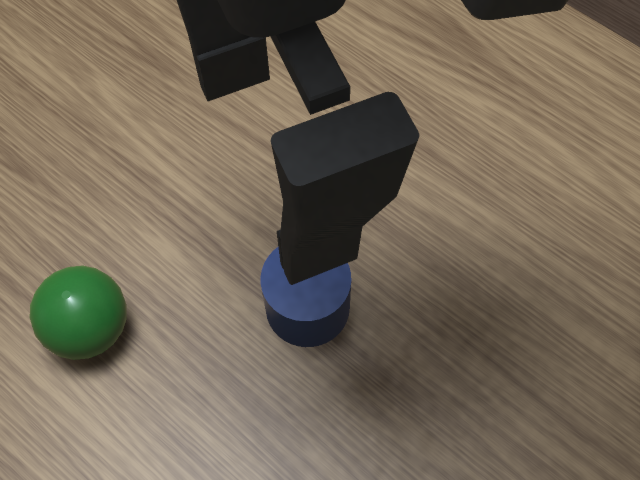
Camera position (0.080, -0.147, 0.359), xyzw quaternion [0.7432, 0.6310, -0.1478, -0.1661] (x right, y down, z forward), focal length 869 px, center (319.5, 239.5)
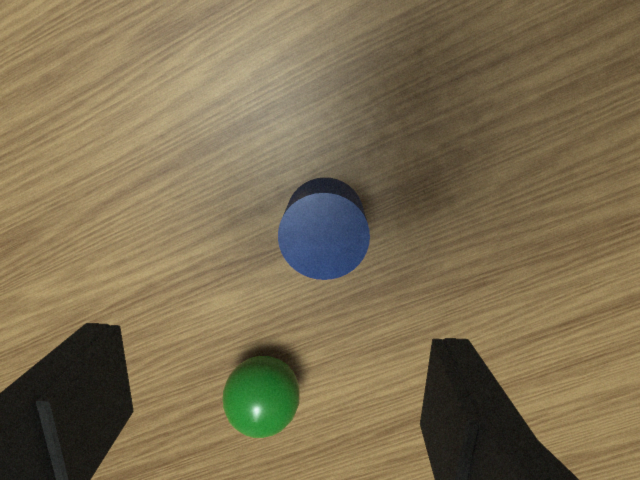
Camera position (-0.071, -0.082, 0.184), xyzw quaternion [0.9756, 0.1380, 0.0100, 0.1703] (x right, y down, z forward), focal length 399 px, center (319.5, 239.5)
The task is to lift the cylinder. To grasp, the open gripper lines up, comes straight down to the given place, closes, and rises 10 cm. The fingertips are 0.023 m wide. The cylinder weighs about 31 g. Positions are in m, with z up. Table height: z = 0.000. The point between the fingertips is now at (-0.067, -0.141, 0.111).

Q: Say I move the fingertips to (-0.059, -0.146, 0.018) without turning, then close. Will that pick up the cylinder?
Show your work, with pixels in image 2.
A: Open fingertips: (243, 250) and (391, 255)
Their height above the table: 0.018 m
Way in: clear.
The fingers overlap it by 0.014 m from their tips.
Width at the pads: 0.036 m
Once gripped, the pads press on it head-on.
Weight: about 31 g
Center of mass: (324, 226), 0.010 m horizontally from the middle of where it's gripped
The pads can hold that.
Answer: Yes

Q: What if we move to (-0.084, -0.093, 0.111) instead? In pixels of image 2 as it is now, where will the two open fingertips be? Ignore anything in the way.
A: (64, 135) and (430, 148)

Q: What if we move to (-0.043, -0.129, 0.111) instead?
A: (243, 350) and (550, 363)
